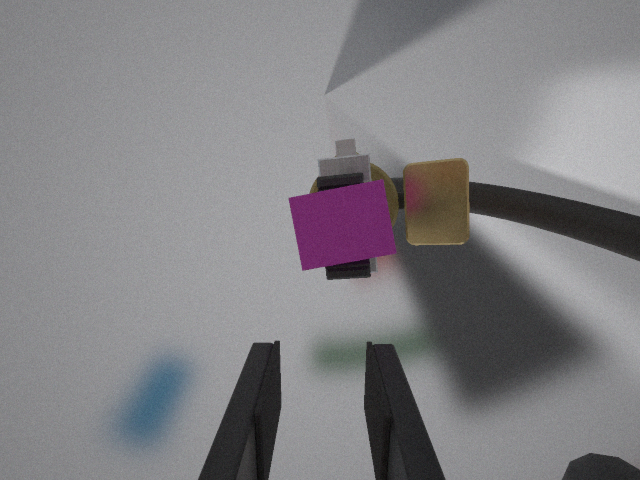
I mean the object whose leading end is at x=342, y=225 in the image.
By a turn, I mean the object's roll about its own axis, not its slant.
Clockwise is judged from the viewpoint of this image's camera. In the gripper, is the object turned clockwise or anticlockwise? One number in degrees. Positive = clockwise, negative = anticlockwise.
-5
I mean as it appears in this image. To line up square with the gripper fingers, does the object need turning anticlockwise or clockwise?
Clockwise
